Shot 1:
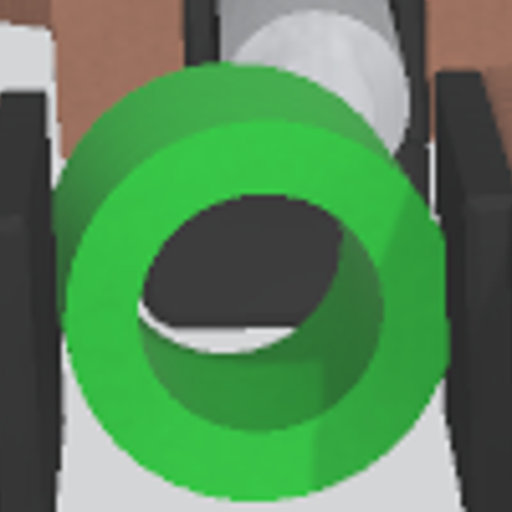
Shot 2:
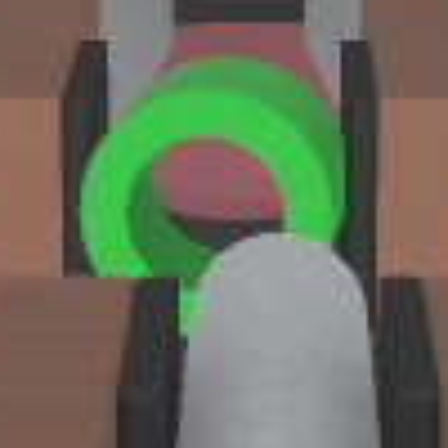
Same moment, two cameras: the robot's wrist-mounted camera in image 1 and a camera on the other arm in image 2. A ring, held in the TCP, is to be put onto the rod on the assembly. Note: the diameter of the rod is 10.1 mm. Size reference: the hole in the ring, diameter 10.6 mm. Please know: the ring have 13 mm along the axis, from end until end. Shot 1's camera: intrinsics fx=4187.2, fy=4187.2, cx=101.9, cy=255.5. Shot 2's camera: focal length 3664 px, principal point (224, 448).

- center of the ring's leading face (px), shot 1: (227, 241)
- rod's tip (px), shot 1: (316, 111)
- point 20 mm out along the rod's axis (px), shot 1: (327, 195)
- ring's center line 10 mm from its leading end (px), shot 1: (252, 294)
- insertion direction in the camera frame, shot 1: [0.02, -0.24, 0.97]
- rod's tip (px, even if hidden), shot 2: (278, 311)
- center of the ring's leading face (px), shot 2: (205, 215)
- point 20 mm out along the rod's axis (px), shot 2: (278, 241)
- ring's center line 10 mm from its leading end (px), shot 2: (223, 185)
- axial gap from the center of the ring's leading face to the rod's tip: 30.3 mm
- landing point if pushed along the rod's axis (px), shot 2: (195, 317)
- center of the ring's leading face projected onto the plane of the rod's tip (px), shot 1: (224, 108)
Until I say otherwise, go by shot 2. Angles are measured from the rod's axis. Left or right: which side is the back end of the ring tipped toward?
Right
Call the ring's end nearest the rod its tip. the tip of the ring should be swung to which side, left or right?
right
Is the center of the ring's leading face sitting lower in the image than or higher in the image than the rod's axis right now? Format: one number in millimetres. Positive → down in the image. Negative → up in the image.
0.4
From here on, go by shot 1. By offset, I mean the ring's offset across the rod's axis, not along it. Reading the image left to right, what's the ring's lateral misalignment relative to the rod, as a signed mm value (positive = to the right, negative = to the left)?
-4.9 mm
